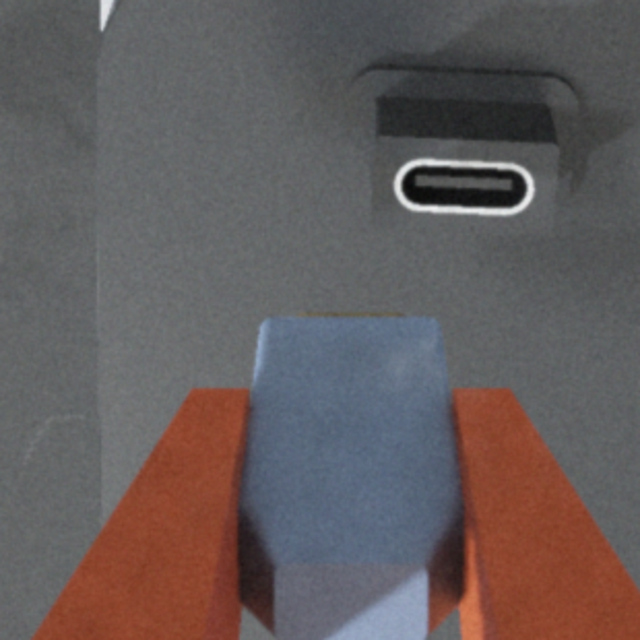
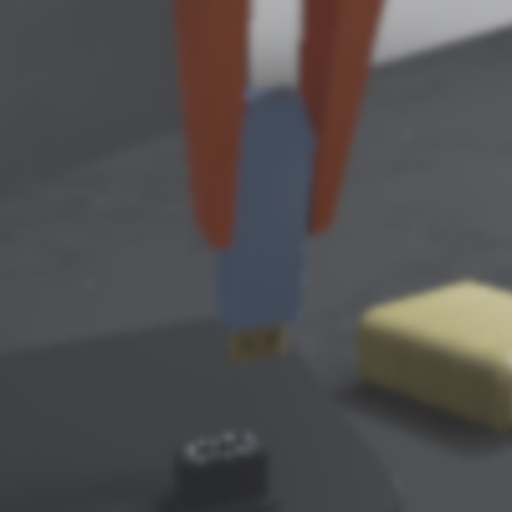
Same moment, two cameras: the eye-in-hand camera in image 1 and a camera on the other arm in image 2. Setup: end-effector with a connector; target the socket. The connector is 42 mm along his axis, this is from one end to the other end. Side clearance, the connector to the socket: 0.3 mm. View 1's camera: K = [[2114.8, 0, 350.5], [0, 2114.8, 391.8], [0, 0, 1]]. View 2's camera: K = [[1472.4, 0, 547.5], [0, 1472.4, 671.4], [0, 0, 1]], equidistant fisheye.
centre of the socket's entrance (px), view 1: (464, 187)
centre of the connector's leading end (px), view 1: (350, 329)
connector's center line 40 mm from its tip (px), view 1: (350, 586)
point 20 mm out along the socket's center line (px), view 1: (478, 312)
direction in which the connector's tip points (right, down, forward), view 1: [0.00, -0.34, 0.94]
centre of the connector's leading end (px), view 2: (256, 355)
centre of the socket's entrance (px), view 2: (220, 447)
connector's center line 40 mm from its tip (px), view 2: (269, 106)
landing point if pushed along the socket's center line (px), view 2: (256, 418)
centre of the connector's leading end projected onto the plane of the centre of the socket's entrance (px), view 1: (351, 262)
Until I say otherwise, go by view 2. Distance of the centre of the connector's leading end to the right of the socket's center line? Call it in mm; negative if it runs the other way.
5.5
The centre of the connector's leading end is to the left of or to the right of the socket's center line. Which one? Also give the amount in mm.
right, 5.5 mm
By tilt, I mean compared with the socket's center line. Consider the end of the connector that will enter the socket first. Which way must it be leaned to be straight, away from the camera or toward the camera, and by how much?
Toward the camera, 7.6°
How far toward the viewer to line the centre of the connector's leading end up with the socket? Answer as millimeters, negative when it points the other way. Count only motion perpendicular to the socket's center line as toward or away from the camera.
8.0
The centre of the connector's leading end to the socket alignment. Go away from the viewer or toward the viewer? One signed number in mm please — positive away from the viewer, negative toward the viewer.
-8.0
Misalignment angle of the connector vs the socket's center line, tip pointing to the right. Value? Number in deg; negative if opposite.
-2.4
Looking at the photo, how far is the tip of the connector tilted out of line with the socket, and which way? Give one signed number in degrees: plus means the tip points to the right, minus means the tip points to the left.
-2.4°
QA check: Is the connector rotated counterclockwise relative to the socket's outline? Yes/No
Yes
